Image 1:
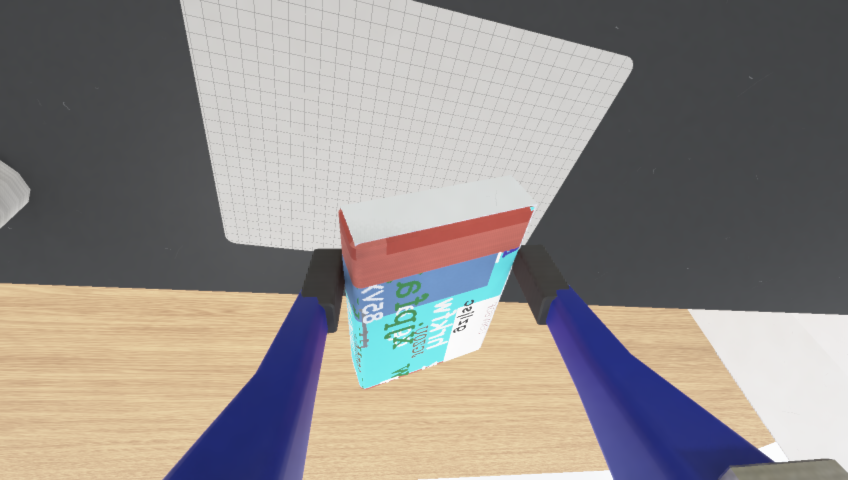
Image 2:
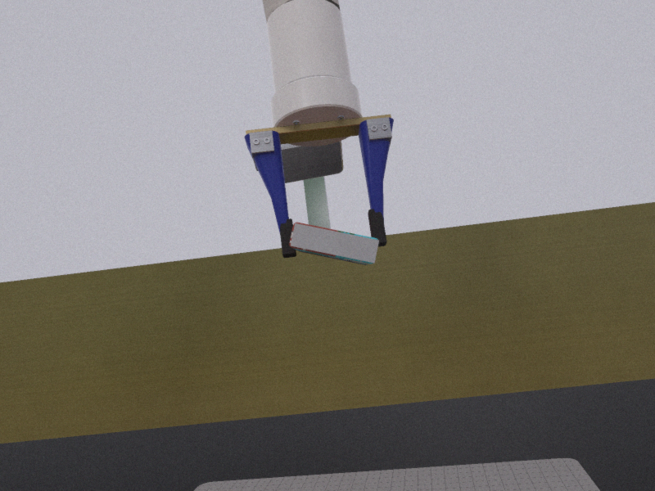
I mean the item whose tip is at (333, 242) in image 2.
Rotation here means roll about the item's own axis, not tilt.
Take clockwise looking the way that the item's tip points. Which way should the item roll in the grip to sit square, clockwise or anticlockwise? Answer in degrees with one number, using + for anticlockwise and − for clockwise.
-18

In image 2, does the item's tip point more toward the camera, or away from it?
toward

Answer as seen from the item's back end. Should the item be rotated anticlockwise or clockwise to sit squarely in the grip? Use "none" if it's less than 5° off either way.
clockwise
